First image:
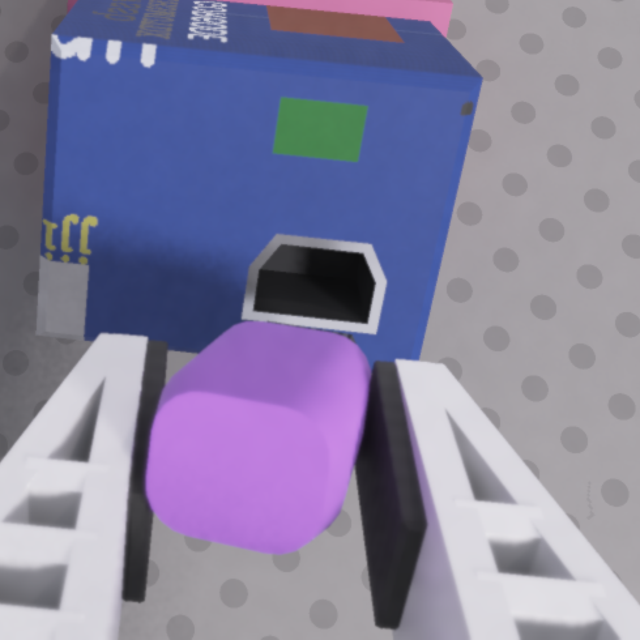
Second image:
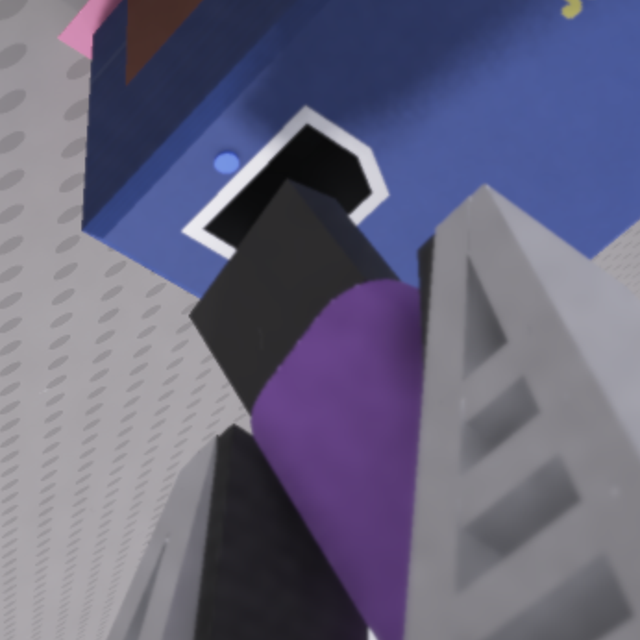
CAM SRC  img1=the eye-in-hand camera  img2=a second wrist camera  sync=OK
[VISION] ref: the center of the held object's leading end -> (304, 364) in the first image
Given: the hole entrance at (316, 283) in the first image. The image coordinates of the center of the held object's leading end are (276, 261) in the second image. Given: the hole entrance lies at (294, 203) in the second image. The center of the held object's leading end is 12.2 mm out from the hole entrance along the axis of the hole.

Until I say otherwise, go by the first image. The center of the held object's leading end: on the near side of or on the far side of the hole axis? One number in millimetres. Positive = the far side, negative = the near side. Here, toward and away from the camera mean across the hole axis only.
3.8

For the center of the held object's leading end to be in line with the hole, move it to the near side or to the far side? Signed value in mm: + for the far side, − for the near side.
-3.8
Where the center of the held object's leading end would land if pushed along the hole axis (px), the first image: (297, 314)
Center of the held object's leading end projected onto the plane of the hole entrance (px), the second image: (266, 166)
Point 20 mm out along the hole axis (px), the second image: (315, 369)
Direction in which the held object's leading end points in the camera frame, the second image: [-0.38, -0.55, 0.74]
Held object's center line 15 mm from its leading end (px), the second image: (367, 389)

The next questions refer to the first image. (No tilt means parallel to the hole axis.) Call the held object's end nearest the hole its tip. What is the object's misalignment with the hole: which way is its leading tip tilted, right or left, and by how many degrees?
Right, 8 degrees

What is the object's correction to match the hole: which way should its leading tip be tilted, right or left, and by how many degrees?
Left, 8 degrees

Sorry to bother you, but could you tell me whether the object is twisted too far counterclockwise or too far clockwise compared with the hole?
Counterclockwise
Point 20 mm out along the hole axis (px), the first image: (331, 366)
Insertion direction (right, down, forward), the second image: [-0.02, -0.61, 0.79]

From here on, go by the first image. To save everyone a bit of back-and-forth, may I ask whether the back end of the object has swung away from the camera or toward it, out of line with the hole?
Toward
